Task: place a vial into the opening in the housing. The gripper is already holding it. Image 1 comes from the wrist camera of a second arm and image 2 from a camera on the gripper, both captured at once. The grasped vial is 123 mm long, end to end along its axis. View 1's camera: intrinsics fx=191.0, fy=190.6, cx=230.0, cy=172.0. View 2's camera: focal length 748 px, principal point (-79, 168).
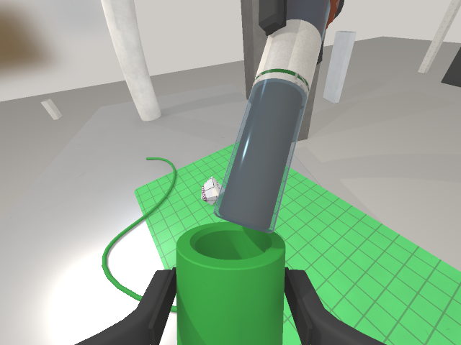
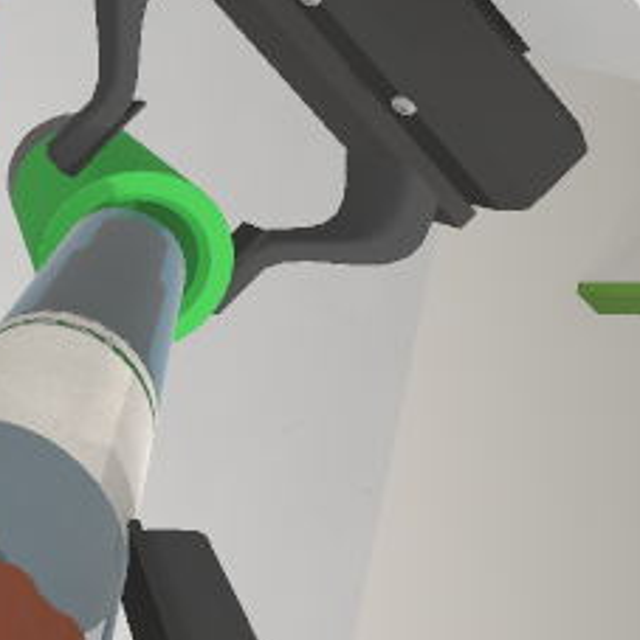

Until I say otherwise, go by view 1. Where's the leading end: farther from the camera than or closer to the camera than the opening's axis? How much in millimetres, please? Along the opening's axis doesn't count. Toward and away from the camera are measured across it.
farther, 2 mm

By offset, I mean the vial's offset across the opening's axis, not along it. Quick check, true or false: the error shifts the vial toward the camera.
False

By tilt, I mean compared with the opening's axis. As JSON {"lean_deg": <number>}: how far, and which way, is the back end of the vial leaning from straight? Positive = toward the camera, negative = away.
{"lean_deg": -15}

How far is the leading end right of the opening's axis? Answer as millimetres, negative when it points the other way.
5

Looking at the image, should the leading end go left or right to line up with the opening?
left

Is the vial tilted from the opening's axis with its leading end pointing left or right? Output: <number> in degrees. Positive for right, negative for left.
-16

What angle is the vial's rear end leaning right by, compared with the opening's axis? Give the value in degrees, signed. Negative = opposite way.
16
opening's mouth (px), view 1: (230, 238)
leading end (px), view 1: (242, 223)
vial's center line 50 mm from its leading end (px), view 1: (272, 118)
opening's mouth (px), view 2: (135, 264)
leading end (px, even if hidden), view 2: (121, 265)
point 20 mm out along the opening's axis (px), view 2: (162, 301)
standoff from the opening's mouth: 6 mm
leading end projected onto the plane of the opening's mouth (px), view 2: (115, 256)
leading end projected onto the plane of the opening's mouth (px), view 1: (242, 236)

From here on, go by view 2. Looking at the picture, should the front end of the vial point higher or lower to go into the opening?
higher

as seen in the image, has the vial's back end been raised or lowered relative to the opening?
it's been raised.
